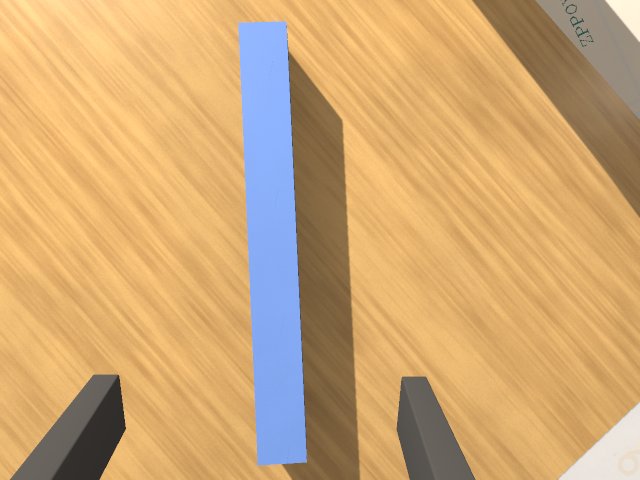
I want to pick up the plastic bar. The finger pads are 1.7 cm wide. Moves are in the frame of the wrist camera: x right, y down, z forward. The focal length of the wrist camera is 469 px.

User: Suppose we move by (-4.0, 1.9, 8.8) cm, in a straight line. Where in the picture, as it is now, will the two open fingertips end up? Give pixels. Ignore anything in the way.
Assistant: (116, 376) and (279, 377)

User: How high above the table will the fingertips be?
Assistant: 2.1 cm

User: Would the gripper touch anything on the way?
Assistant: Yes

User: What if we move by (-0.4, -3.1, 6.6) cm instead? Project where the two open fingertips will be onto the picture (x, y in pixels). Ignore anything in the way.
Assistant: (180, 269) and (360, 271)

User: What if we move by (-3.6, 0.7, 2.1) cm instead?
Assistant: (33, 401) and (271, 402)

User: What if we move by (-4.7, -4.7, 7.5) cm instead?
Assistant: (85, 231) and (259, 234)

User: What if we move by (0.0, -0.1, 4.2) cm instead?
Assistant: (172, 357) and (379, 359)
